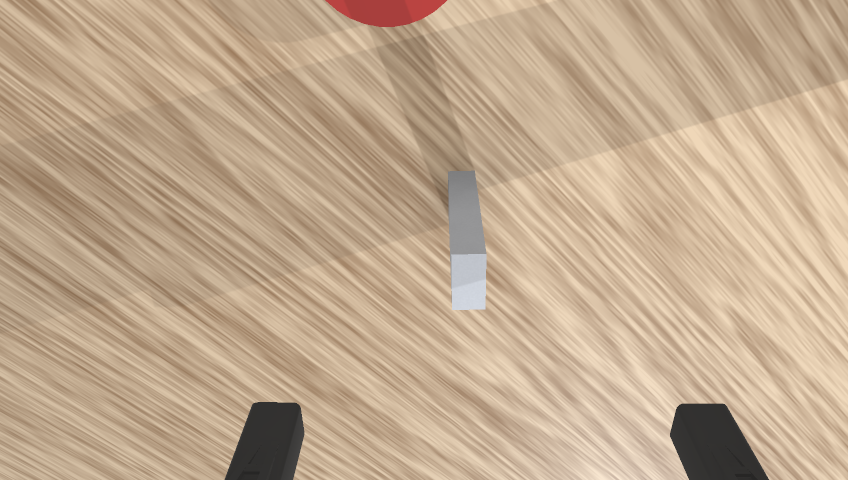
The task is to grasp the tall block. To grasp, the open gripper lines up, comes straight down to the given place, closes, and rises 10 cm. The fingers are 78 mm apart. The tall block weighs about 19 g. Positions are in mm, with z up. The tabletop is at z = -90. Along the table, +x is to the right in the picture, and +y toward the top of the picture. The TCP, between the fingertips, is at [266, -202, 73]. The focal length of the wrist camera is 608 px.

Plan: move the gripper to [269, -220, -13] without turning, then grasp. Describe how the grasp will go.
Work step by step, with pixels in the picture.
Open fingertips: [363, 277] and [586, 276]
Their height above the table: 77 mm
Way in: clear.
Between the pads: nothing. They close 2 mm short of it.
Answer: The fingers miss it, and close on air.
